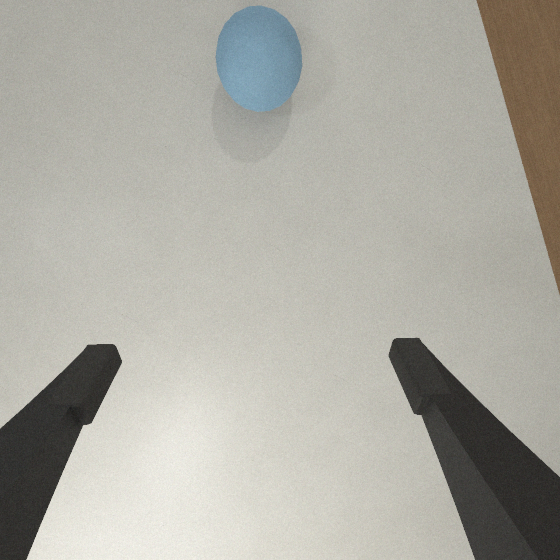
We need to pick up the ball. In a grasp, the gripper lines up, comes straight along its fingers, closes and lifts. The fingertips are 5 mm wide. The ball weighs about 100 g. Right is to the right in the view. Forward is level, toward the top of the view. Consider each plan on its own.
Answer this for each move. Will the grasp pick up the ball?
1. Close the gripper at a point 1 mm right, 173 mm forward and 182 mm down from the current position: No
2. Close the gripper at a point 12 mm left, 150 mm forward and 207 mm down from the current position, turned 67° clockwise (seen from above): Yes
